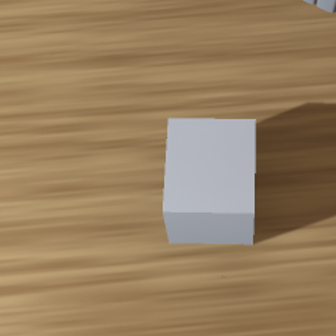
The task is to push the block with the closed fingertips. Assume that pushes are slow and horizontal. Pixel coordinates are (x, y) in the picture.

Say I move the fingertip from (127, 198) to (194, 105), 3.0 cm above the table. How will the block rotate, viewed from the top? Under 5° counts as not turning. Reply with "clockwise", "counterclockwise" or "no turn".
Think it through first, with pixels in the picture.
In the picture, it goes mostly up.
The center of mass is at (211, 182). Projected to the push's height, it's at (210, 171).
The push's line passes left of the center of mass.
Pushing up, left of the center of mass, turns it clockwise.
Answer: clockwise
